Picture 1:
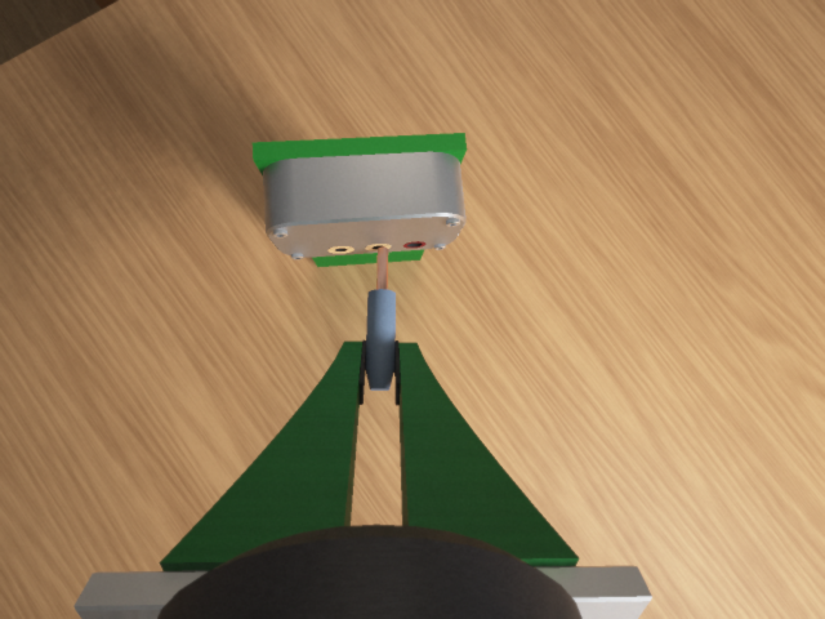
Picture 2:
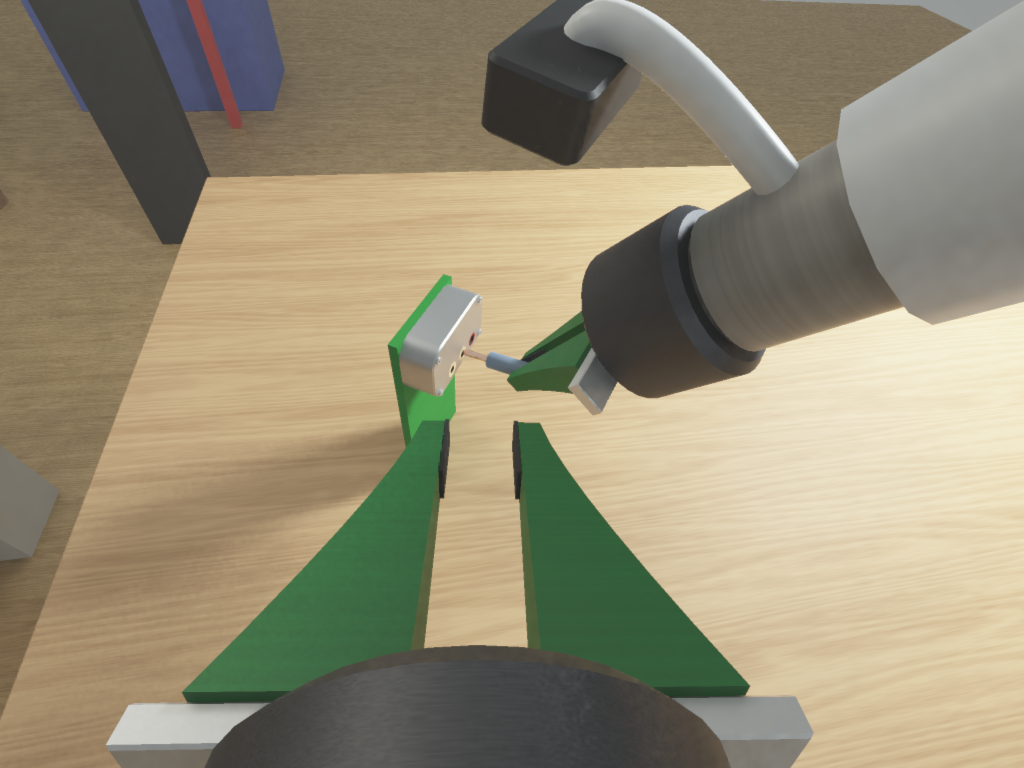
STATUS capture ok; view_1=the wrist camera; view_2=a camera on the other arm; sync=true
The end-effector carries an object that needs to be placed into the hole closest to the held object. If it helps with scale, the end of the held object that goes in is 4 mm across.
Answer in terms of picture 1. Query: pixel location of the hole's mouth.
(378, 247)
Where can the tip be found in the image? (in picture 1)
(383, 248)
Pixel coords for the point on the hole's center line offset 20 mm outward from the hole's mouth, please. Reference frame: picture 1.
(382, 300)
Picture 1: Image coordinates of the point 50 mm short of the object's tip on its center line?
(379, 384)
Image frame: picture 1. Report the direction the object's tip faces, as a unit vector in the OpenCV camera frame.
[0.01, -0.95, 0.30]
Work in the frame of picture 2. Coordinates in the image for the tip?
(464, 351)
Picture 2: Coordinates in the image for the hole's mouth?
(462, 353)
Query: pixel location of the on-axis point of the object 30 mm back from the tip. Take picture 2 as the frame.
(507, 365)
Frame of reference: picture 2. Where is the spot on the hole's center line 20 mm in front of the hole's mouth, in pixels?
(492, 364)
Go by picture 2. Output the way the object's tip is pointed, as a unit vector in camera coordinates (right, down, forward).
[-0.88, -0.29, 0.38]
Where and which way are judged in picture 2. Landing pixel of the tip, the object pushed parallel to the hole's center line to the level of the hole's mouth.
(463, 351)
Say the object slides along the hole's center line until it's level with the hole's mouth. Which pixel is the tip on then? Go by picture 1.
(382, 246)
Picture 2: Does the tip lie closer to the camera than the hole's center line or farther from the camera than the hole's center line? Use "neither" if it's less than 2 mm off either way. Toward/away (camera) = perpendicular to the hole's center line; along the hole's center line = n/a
neither
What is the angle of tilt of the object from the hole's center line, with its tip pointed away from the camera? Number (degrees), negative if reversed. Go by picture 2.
12
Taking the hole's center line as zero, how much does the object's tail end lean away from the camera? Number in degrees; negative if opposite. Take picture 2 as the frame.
-12
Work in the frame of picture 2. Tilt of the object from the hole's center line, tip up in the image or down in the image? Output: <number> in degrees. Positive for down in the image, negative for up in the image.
2
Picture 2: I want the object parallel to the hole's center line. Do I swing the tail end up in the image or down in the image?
down
